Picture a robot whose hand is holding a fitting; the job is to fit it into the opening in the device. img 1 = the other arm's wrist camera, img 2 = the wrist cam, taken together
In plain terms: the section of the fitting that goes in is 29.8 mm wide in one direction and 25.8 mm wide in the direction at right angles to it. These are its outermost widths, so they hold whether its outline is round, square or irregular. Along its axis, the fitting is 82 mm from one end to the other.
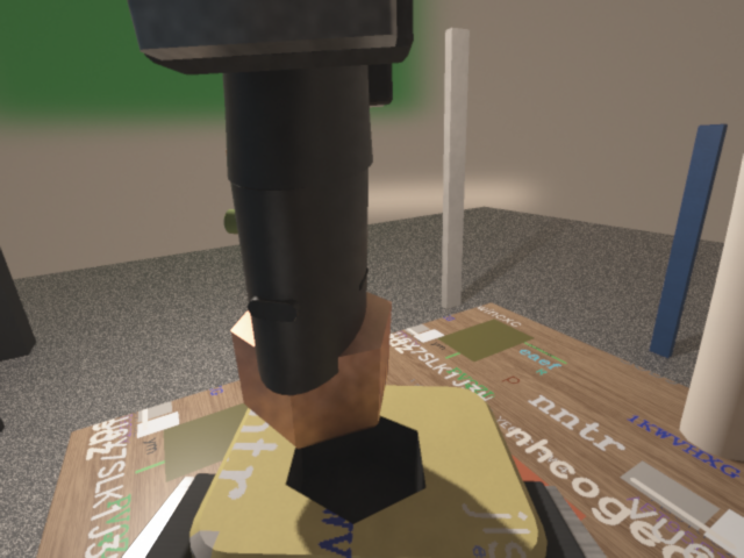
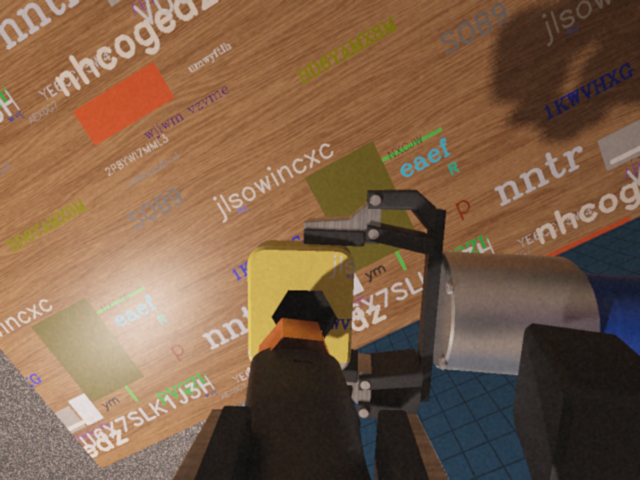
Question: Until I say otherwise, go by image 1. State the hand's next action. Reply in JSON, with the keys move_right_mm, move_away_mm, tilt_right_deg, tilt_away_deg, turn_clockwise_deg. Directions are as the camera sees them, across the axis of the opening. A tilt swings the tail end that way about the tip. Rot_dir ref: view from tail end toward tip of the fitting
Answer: {"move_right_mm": 7.3, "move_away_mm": -4.1, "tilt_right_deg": 1, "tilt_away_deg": 8, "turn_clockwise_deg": -9}
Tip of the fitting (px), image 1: (321, 390)
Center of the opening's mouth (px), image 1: (357, 455)
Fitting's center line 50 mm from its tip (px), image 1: (306, 128)
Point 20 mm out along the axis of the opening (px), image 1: (358, 371)
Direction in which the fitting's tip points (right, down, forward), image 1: [-0.02, 0.89, 0.45]
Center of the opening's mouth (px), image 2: (304, 317)
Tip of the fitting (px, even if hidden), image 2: (294, 347)
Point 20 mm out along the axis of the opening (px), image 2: (302, 338)
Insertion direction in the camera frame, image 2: [0.00, -0.17, 0.99]
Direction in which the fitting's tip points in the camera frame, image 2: [-0.13, -0.17, 0.98]
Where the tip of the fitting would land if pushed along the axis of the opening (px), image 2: (296, 333)
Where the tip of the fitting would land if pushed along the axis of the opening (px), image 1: (322, 442)

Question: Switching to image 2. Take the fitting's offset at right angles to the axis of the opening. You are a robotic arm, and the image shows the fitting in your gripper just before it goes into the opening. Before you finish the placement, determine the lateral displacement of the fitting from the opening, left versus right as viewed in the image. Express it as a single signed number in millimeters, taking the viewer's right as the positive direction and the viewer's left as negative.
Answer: -2.5 mm
